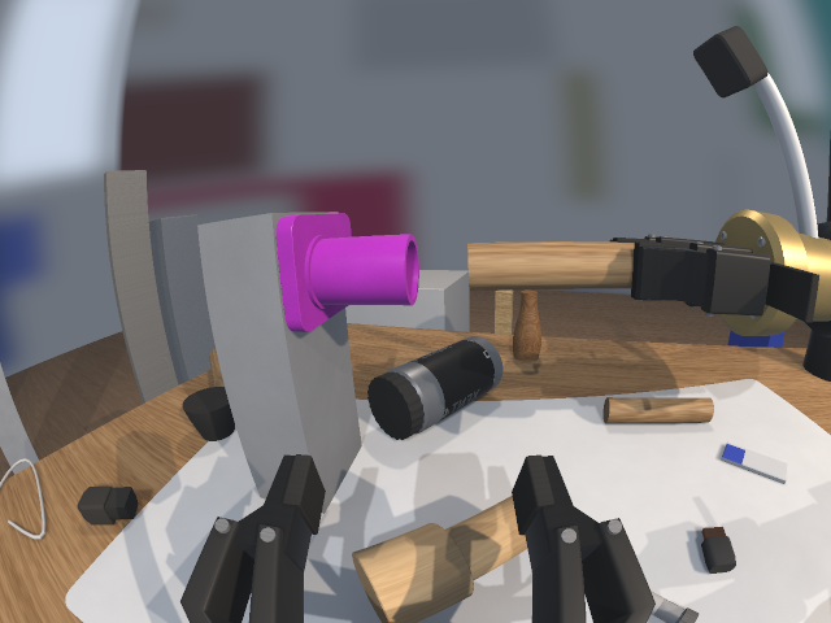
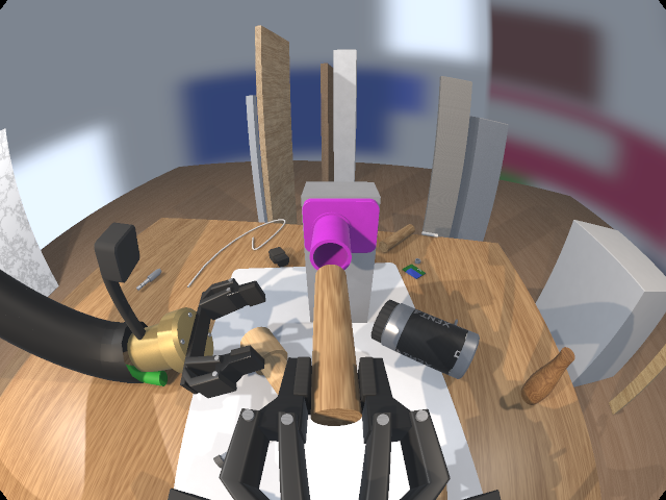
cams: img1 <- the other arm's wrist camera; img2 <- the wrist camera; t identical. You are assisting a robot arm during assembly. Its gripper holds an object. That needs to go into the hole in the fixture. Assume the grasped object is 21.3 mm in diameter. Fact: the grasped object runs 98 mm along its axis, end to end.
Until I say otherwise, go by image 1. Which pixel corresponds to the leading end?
[468, 267]
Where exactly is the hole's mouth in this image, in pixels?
[412, 269]
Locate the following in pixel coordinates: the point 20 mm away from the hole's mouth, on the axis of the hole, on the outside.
[456, 269]
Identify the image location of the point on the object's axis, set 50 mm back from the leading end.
[577, 265]
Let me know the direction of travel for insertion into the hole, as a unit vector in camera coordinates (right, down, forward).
[-0.98, -0.01, 0.19]
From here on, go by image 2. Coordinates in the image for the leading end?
[330, 277]
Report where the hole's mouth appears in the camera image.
[330, 257]
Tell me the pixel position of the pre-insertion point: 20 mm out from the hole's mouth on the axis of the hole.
[330, 273]
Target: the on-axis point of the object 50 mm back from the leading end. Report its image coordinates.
[333, 333]
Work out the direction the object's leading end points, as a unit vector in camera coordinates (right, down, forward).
[-0.03, -0.52, 0.86]
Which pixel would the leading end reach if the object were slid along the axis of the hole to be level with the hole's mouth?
[331, 256]
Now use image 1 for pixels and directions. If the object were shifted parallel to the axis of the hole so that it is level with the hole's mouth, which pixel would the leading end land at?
[412, 267]
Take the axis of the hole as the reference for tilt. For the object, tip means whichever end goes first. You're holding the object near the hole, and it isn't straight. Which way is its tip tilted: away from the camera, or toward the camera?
toward
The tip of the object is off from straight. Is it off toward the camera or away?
toward
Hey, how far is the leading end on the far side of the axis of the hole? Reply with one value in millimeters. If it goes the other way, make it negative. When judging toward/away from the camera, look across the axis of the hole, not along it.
0.5
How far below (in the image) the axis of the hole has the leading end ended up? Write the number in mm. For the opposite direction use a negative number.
-1.0
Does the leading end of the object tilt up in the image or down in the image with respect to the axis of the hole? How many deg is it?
down, 1°
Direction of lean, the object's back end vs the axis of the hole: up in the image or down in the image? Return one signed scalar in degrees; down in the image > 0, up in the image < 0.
-1
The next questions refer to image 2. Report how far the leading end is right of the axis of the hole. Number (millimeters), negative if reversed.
0.6
